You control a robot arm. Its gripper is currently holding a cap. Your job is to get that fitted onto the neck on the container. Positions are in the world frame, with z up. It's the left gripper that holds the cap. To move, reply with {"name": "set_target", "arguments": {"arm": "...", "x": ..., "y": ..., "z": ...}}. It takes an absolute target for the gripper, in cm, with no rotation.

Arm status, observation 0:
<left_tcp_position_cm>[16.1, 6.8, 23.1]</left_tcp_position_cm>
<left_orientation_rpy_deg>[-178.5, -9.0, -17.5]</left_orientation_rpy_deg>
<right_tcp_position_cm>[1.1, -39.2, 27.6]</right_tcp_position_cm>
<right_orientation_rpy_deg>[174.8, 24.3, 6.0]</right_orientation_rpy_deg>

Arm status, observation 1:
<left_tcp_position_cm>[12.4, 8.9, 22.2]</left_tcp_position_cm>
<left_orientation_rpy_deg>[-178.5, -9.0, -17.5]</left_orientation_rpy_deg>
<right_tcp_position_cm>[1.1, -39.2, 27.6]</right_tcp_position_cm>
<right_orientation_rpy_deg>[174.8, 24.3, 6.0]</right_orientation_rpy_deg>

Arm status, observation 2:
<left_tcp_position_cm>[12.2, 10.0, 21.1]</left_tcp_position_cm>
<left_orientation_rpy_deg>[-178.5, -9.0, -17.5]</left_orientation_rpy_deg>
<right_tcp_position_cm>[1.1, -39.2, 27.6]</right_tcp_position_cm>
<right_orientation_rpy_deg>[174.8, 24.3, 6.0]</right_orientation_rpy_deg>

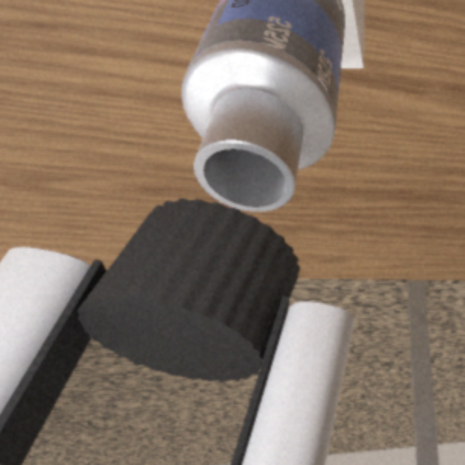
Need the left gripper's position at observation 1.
[12.4, 8.9, 22.2]
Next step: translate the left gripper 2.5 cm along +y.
{"name": "set_target", "arguments": {"arm": "left", "x": 12.2, "y": 12.5, "z": 21.1}}
